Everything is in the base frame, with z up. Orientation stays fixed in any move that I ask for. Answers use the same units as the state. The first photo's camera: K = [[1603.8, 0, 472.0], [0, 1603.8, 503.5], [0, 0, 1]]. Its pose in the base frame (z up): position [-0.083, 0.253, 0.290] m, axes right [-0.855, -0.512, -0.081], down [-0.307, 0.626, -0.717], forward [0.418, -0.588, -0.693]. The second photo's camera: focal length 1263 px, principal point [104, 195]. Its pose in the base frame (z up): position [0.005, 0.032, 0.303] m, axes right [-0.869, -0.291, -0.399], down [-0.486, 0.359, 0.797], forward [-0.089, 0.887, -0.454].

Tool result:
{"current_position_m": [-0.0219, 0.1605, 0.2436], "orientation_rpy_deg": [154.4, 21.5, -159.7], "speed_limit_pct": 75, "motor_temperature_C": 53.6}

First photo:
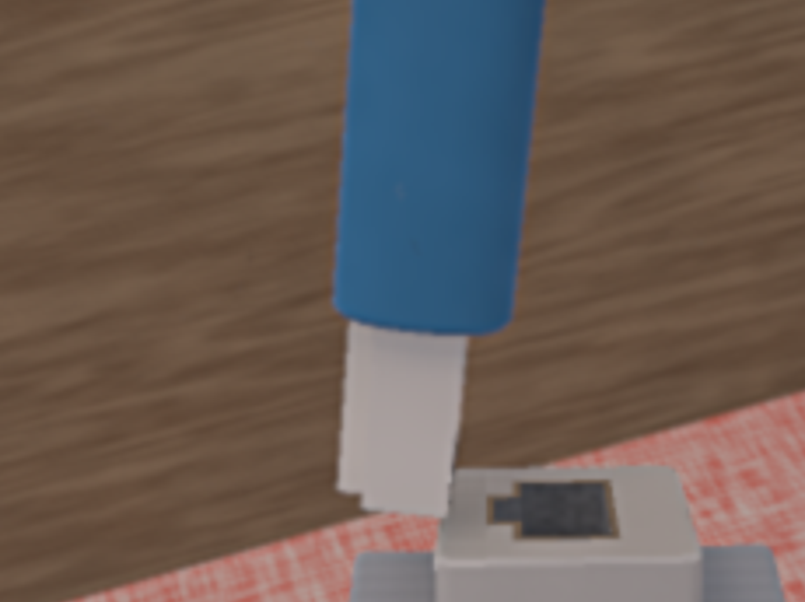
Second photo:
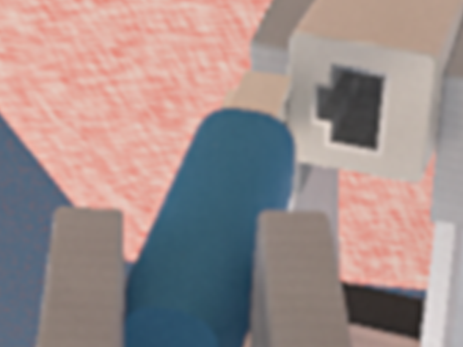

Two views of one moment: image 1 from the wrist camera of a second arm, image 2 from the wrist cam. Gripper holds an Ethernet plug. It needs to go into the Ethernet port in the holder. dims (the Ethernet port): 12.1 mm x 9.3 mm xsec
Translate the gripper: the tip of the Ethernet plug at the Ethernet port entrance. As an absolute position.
[-0.0325, 0.1543, 0.2405]
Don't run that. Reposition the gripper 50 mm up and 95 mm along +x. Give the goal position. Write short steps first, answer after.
Now at [-0.0219, 0.1605, 0.2436]
Move by [0.0950, 0.0000, 0.0500]
x: -0.0219 + 0.0950 = 0.0731
y: 0.1605 + 0.0000 = 0.1605
z: 0.2436 + 0.0500 = 0.2936
Final answer: [0.0731, 0.1605, 0.2936]
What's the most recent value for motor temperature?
53.6 C
